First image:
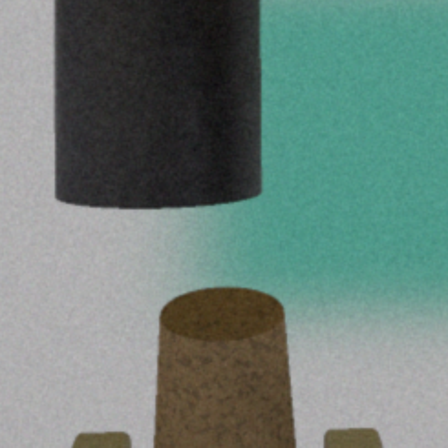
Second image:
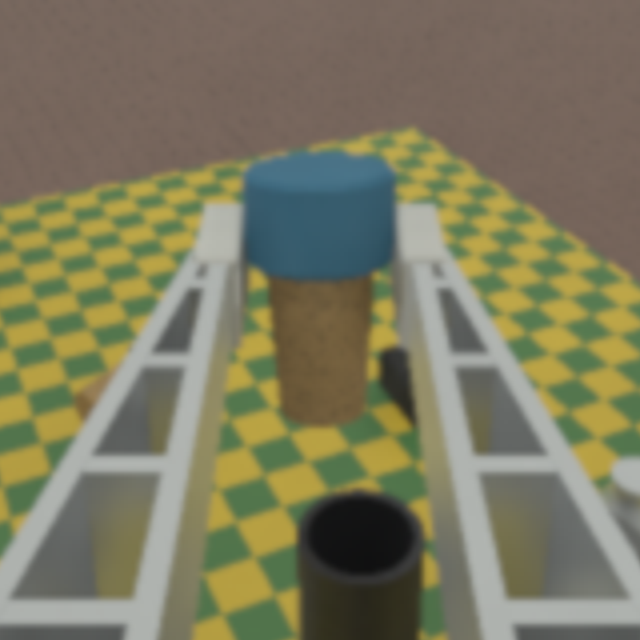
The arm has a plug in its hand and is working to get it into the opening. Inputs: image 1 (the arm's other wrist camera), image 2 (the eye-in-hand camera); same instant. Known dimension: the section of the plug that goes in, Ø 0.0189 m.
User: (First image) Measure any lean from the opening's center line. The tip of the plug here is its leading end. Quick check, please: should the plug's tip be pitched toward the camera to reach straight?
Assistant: No

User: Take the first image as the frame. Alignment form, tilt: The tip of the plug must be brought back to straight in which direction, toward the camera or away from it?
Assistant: The tip must be brought back 11° away from the camera.

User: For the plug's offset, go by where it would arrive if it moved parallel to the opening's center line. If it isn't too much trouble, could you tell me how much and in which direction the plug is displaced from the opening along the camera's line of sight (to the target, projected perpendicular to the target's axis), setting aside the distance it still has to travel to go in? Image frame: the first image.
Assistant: 14 mm away from the camera

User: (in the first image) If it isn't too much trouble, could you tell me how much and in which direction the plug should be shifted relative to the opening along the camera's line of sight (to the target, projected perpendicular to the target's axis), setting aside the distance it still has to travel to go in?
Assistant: 14 mm toward the camera

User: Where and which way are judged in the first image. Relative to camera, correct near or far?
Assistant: Near

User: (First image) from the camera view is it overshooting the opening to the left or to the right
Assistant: to the right

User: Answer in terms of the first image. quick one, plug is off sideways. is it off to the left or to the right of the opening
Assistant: to the right

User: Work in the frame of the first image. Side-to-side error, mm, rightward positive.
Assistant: 7 mm
